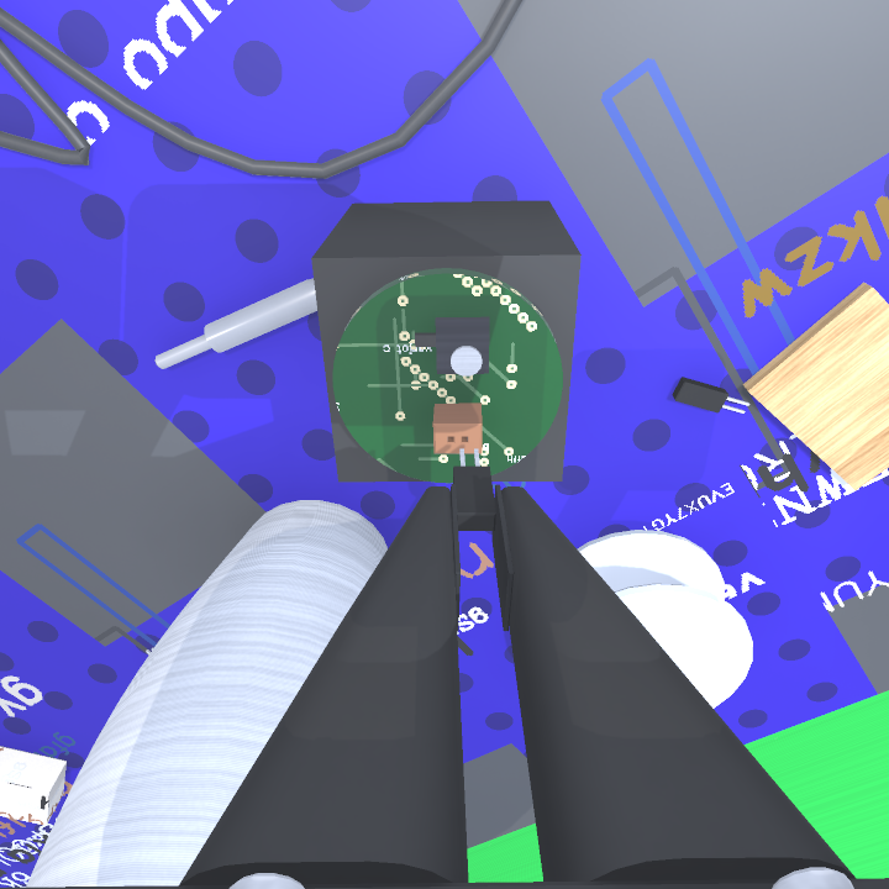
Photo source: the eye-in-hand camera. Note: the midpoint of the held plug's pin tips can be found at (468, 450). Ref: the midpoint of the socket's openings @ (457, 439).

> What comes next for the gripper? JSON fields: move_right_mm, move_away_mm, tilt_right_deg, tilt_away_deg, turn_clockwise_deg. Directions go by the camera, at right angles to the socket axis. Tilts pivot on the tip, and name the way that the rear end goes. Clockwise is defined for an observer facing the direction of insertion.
{"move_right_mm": -2.0, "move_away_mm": 0.4, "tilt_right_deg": -2, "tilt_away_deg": -1, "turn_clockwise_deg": -2}
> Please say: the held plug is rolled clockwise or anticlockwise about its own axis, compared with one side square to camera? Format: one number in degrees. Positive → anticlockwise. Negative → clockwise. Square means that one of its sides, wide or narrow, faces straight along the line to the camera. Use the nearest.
-7
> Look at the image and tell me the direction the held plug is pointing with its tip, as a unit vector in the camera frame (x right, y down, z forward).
[-0.02, -0.52, 0.86]
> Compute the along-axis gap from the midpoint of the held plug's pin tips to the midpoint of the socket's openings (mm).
4.5
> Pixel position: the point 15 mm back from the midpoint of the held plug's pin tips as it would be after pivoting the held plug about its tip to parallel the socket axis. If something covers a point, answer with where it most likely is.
(469, 499)
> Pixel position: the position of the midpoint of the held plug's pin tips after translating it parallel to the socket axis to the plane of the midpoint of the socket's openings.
(468, 438)
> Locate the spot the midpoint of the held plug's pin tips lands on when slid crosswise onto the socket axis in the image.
(457, 452)
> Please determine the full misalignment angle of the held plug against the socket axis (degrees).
3
